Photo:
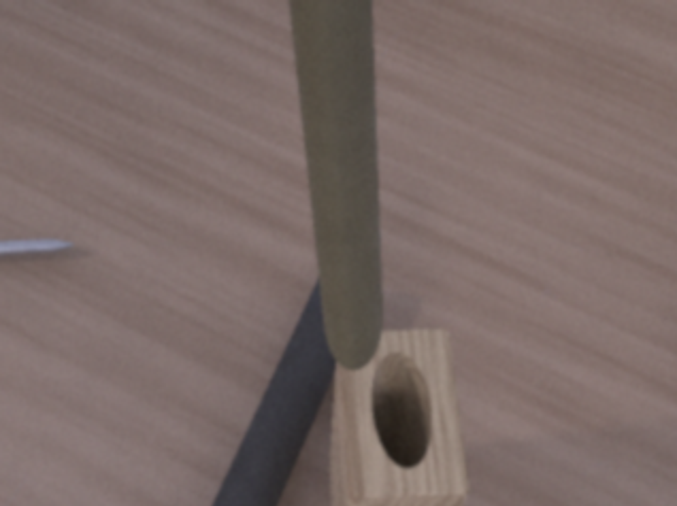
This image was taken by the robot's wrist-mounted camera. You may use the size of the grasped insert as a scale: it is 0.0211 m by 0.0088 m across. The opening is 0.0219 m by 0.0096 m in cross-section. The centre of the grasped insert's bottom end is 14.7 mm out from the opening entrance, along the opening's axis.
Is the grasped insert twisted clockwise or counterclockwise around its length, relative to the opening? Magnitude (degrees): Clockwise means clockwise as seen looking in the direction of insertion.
clockwise, 3.1 degrees
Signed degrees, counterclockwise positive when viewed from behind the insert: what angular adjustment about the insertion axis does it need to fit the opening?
+3.1
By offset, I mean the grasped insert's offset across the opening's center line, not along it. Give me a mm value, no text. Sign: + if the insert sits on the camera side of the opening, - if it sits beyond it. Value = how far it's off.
-5.5
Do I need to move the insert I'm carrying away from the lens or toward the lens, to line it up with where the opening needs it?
I need to move it toward the lens.
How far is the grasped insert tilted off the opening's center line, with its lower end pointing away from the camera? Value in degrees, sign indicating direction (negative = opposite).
-3.6
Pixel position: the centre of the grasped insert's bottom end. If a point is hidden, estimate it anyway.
(353, 317)
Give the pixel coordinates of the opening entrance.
(401, 408)
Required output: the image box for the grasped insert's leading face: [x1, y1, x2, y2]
[328, 269, 378, 368]
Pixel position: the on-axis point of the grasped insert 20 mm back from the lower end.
(346, 216)
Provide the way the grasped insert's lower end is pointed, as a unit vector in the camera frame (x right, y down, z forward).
[0.08, 0.51, 0.86]
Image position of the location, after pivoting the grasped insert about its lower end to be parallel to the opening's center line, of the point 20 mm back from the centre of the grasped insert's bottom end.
(361, 224)
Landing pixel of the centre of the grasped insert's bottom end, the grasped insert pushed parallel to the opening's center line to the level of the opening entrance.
(348, 372)
